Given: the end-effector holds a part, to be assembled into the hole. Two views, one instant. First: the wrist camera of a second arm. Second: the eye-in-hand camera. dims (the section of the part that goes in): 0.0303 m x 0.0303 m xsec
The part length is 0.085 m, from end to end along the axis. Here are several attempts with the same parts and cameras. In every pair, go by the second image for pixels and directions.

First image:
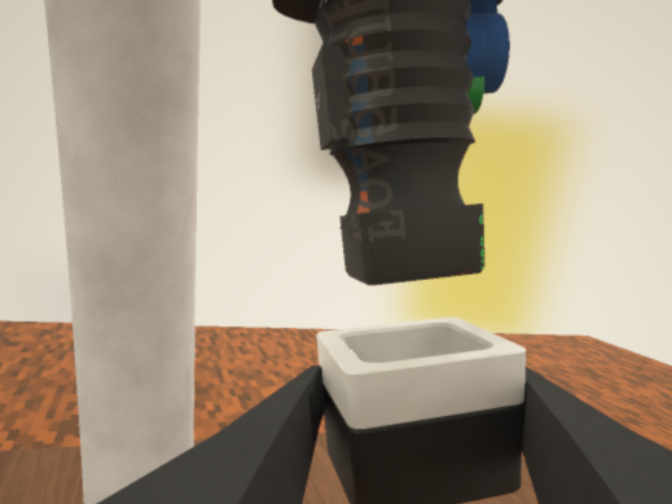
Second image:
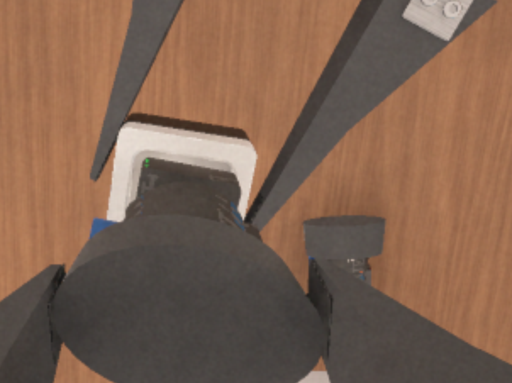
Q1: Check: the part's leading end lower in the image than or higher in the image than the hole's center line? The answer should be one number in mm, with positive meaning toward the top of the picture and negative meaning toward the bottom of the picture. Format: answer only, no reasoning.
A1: 3.7
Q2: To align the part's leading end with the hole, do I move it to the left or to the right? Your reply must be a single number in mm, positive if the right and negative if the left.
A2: -1.5
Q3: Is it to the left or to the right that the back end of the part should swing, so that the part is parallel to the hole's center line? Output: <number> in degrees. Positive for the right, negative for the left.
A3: -1
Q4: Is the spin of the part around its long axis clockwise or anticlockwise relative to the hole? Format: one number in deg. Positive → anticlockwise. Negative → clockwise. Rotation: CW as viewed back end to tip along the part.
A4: -2
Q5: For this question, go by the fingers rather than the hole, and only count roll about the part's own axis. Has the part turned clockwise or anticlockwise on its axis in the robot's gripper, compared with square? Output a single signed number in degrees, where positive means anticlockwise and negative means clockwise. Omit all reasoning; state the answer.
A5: -12
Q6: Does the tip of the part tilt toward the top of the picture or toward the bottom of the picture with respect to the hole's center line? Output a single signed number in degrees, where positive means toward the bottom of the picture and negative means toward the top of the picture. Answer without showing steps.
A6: -2

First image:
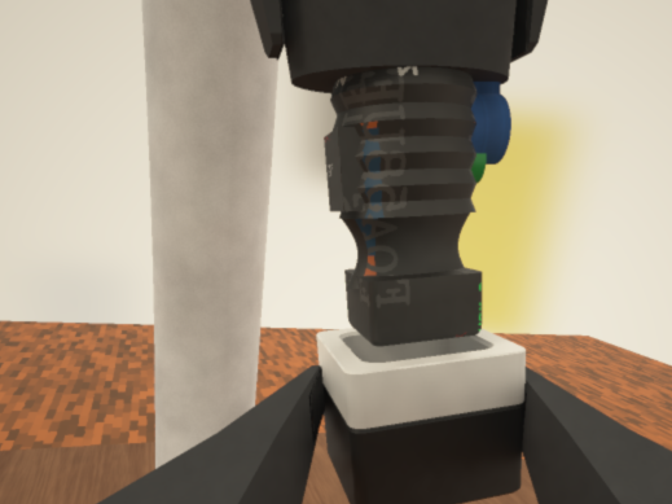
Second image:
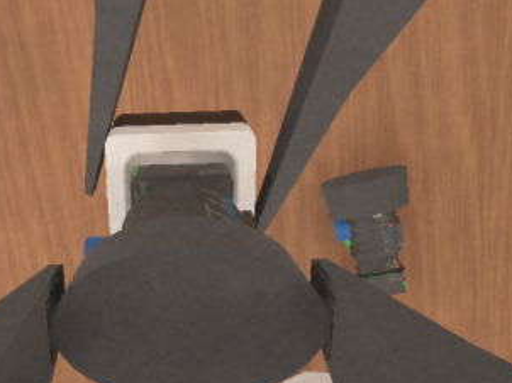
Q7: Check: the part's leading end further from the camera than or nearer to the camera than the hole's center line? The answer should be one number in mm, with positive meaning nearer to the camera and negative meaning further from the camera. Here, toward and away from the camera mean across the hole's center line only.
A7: 0.0
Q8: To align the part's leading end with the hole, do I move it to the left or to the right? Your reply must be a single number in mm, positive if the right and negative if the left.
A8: 0.0
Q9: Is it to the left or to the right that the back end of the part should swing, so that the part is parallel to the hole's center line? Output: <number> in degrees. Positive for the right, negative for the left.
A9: 0
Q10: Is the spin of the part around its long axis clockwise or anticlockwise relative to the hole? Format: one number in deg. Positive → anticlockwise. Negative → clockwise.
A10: 0
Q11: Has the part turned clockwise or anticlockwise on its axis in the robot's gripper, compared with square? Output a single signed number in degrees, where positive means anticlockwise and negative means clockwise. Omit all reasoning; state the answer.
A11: 0
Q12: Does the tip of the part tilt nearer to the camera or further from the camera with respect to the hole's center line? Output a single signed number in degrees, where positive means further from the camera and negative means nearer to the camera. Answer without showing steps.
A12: 0

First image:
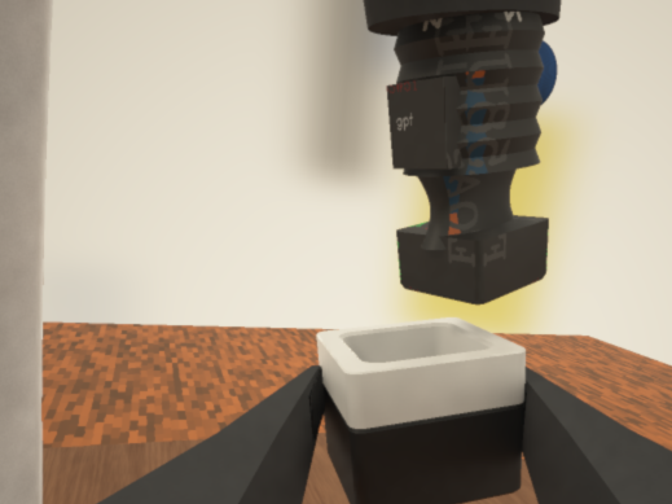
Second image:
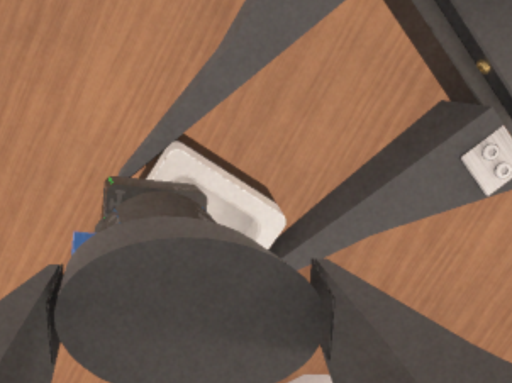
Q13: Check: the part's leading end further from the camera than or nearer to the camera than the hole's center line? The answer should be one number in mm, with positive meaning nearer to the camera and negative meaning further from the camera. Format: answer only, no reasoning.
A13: 10.6
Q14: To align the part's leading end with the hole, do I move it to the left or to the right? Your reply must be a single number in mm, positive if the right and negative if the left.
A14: 15.5
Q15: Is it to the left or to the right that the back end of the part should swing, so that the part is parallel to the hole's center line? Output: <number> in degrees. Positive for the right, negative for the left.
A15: -8
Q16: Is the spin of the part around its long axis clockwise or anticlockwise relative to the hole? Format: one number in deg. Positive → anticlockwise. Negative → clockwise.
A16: 25
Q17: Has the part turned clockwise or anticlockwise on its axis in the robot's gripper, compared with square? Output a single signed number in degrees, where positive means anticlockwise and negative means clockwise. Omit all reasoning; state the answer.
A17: -9
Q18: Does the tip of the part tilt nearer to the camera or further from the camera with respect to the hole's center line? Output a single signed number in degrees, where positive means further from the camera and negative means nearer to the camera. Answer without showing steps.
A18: 3
